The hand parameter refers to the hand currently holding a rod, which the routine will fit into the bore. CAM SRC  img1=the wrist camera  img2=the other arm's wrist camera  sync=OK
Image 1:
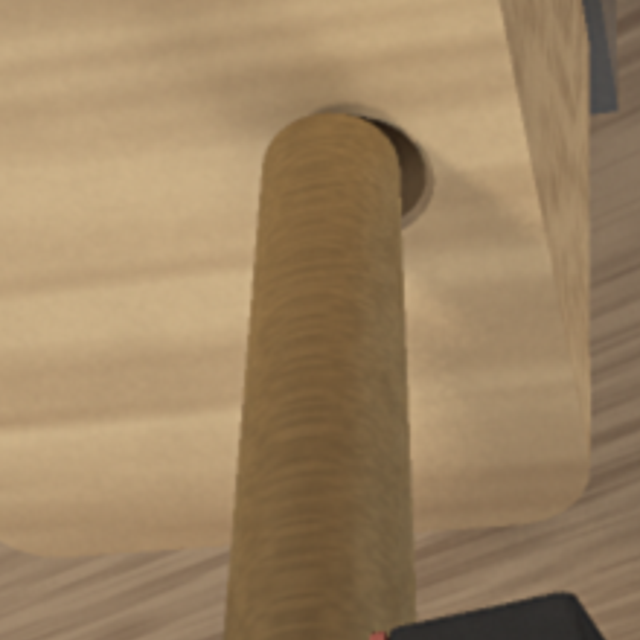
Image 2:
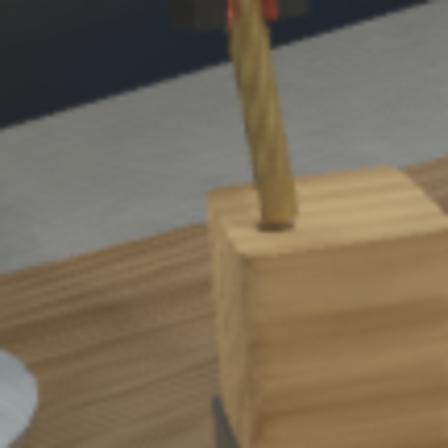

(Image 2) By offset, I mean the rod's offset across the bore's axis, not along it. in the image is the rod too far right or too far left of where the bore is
too far right
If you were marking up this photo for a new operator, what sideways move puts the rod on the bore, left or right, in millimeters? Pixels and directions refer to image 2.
Left, 1.2 mm
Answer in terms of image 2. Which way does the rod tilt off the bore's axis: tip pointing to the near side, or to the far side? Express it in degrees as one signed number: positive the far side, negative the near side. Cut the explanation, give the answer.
3
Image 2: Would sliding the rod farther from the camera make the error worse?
No
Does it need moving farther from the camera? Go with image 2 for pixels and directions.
Yes.
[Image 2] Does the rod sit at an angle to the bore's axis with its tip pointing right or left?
right
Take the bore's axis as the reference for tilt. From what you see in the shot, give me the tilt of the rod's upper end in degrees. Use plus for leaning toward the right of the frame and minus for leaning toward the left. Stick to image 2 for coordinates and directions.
-6°
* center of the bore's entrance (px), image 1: (357,178)
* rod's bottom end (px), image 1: (330,172)
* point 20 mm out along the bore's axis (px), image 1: (319,395)
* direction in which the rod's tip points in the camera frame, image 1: [0.04, -0.57, 0.82]
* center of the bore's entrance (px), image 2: (275,225)
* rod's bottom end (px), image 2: (280,214)
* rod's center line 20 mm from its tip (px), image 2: (264,128)
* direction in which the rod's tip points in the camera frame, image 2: [0.18, 0.95, 0.25]
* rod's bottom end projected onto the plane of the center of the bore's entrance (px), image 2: (281,228)
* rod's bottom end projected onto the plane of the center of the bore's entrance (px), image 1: (336,142)
